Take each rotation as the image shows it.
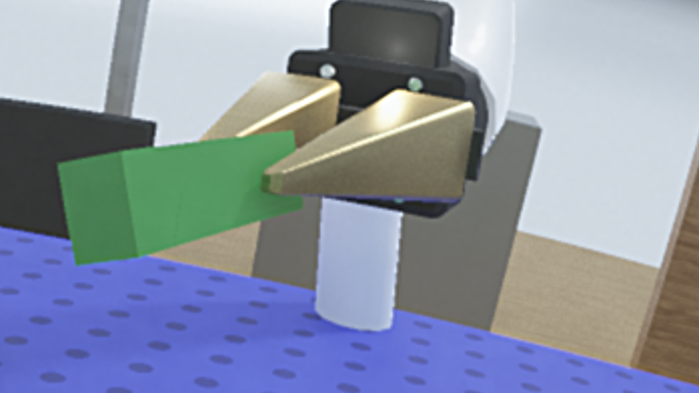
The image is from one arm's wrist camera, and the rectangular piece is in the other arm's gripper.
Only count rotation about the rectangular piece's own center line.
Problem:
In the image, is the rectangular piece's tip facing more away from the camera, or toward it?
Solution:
toward

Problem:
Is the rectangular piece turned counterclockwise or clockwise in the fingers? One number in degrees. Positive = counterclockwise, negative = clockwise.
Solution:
16

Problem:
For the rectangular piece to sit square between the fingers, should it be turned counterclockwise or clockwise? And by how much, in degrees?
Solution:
16 degrees clockwise
